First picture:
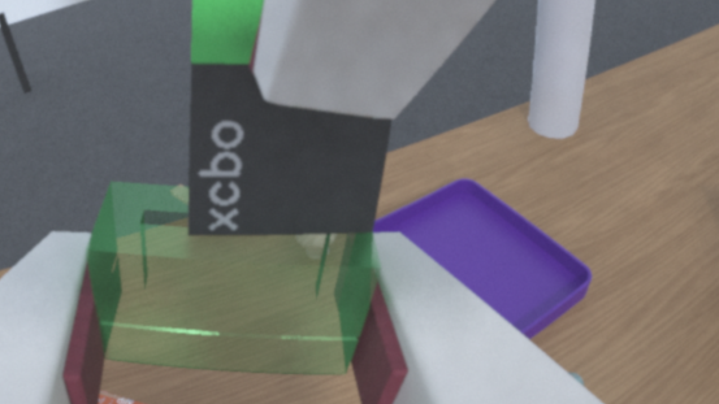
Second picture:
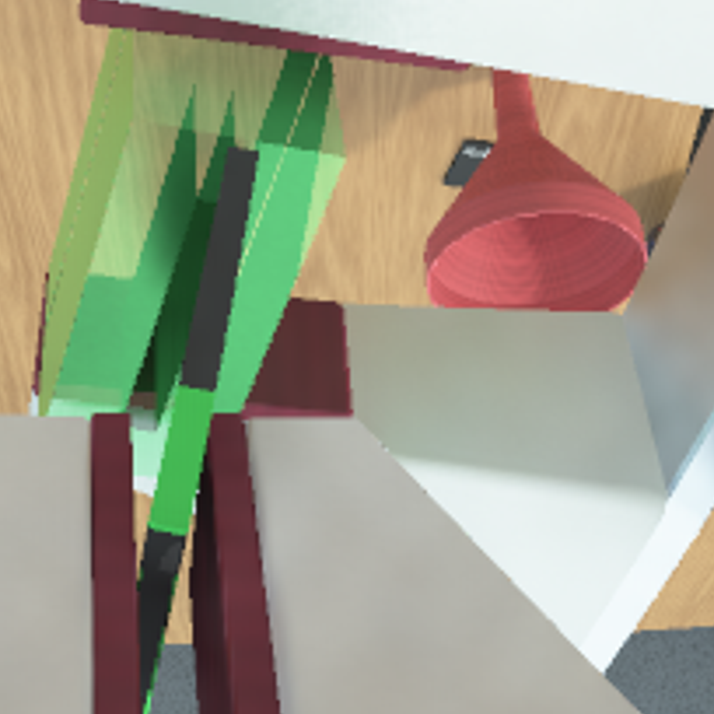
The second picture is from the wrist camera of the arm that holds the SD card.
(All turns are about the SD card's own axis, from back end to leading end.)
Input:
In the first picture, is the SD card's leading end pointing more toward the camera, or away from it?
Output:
Away

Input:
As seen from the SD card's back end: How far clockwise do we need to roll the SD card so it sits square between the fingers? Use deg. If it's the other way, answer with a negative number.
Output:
-3

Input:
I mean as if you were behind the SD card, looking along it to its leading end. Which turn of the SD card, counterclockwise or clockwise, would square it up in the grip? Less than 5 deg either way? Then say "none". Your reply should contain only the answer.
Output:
none

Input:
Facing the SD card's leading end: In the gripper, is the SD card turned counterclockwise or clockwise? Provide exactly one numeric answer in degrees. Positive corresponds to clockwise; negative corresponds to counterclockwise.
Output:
-3
